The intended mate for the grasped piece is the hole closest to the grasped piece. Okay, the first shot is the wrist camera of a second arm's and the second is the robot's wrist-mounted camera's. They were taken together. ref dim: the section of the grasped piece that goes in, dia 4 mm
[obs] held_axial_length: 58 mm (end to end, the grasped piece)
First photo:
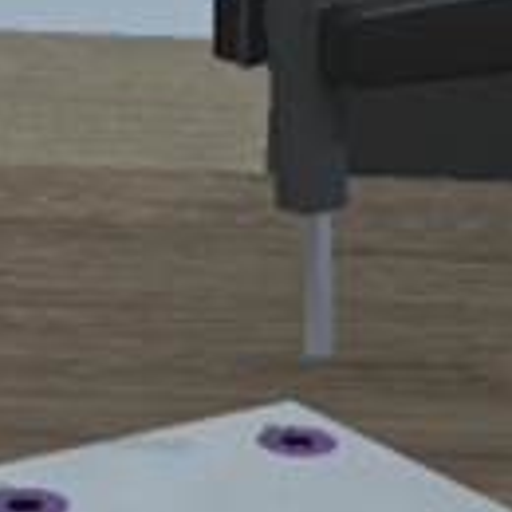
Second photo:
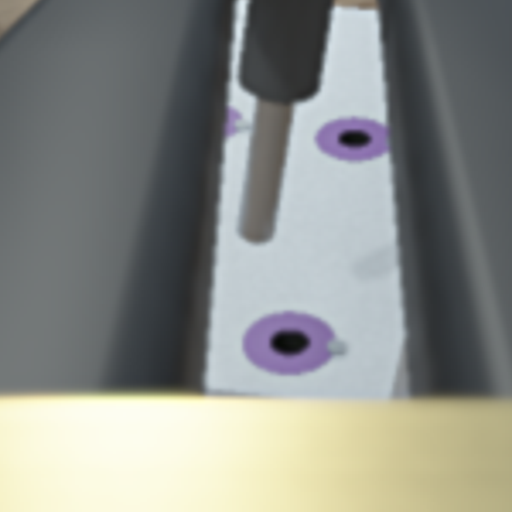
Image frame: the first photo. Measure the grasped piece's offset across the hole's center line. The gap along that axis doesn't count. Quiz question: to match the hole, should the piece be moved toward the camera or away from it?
Away from it
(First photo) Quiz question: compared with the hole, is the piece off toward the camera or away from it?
Toward it
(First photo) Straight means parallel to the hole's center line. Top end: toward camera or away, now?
away
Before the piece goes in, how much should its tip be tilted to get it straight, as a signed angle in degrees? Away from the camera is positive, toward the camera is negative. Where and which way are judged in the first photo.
+5°
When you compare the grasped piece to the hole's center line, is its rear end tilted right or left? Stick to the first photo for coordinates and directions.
Left
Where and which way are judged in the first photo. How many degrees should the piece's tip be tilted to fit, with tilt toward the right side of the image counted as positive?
-6°
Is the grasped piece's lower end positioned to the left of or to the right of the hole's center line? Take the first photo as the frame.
Right
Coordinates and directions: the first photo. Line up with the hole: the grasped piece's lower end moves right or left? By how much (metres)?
Left, 0.002 m
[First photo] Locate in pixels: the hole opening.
(297, 441)
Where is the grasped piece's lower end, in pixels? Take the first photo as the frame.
(319, 357)
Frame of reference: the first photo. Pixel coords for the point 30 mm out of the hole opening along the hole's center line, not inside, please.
(312, 200)
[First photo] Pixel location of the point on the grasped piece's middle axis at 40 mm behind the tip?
(302, 14)
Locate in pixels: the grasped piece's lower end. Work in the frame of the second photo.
(254, 236)
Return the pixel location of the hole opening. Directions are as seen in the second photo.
(289, 342)
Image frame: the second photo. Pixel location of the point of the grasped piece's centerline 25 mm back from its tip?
(288, 18)
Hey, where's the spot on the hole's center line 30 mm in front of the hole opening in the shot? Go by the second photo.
(288, 85)
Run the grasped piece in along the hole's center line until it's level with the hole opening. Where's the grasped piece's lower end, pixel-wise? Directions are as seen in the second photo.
(256, 334)
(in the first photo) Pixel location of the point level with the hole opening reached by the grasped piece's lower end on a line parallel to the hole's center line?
(312, 452)
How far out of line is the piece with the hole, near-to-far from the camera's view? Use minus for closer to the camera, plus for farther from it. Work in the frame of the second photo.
+1 mm
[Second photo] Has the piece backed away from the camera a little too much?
Yes
